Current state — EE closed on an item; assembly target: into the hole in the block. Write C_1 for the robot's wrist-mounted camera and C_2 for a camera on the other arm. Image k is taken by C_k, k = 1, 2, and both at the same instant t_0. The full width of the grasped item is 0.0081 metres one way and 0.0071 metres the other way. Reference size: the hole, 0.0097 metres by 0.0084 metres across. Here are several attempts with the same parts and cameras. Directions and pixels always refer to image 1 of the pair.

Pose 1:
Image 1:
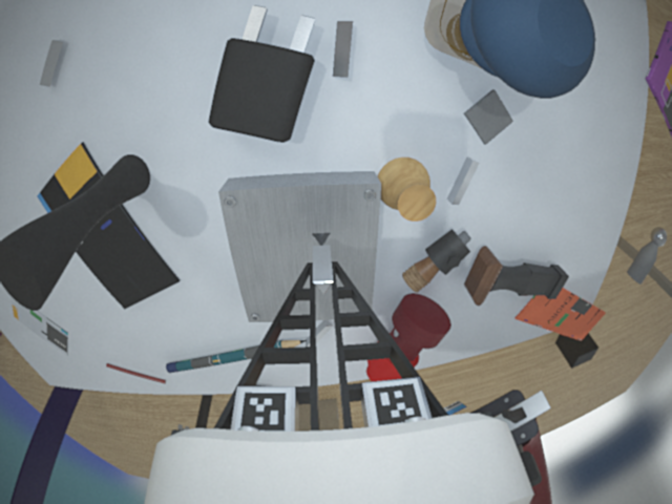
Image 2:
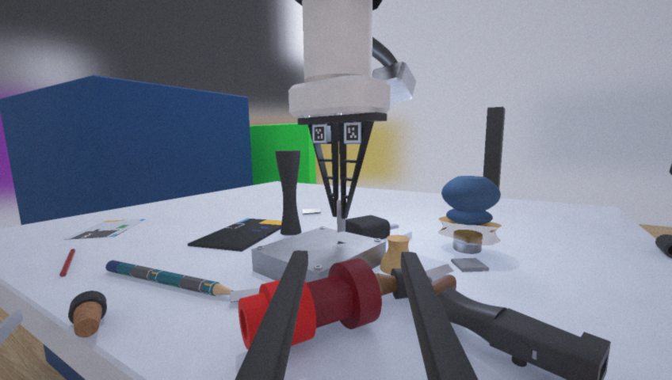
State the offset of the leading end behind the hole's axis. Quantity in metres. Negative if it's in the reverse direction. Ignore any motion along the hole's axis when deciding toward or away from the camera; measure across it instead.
0.000
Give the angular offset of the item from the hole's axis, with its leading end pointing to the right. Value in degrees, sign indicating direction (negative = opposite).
0

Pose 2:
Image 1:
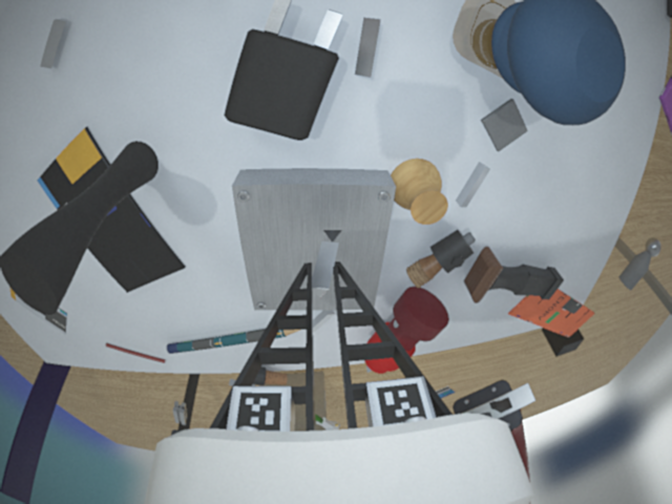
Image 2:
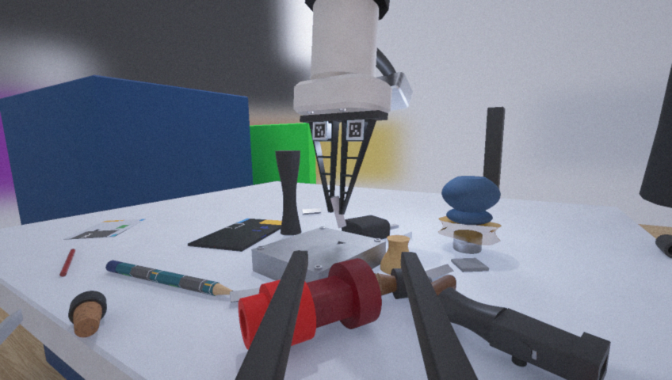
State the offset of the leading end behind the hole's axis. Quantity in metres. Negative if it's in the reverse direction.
-0.004
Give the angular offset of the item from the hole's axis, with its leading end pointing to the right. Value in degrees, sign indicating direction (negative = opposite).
12
